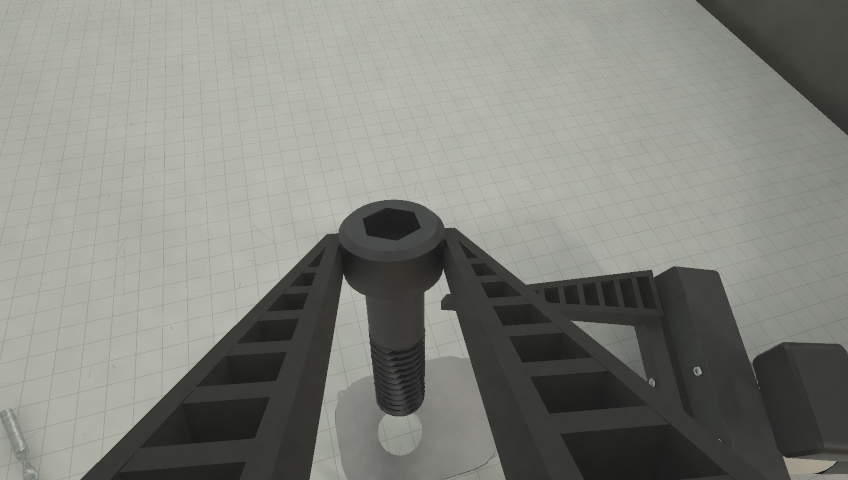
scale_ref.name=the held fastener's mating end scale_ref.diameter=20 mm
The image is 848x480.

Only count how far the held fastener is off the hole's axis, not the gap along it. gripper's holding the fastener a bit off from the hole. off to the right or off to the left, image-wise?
to the left
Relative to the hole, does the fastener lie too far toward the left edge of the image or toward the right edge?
It lies too far toward the left edge.
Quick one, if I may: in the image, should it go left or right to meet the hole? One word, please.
right
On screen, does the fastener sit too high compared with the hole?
Yes
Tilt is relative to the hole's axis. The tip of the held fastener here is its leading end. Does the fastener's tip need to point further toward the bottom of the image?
No
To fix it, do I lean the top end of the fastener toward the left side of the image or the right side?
Right side
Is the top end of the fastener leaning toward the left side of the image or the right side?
Left side
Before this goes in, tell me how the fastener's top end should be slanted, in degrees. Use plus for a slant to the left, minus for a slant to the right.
-4°
